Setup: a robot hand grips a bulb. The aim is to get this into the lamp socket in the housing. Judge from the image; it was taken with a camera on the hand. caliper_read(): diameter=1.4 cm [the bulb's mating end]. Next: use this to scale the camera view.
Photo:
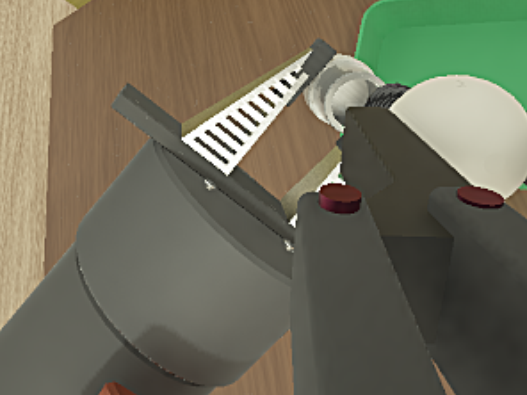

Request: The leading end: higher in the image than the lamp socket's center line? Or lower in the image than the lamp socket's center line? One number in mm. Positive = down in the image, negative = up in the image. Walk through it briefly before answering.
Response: Leading end at x=389, y=109, lamp socket at x=357, y=104
Gap along the axis ≈ 25.8 mm
Pushed straight in, it lands at x=358, y=87
Its miss has a component of 17.2 px up in the image
Scale that way ≈ 3.26 px/mm
Offset = 17.2 / 3.26 = 5.3 mm
=> -5.3

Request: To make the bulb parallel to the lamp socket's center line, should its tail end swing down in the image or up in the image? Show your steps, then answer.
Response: Leading end at x=389, y=109
30 mm back along its center line: x=453, y=142
If it were straight, that would be at x=447, y=150
The difference has a component of 7.8 px up in the image
At about 4.95 px/mm, that's 7.8 / 4.95 = 1.6 mm
Its tail end leans asin(1.6 / 30) = 3° that way, so its leading end points down in the image
=> down
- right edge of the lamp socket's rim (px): x=383, y=104
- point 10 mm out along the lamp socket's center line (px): x=368, y=113
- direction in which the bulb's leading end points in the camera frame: [-0.02, -0.21, 0.98]
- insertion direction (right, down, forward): [0.02, -0.26, 0.96]
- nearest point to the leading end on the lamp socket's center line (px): x=388, y=130
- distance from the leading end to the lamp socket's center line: 5.3 mm
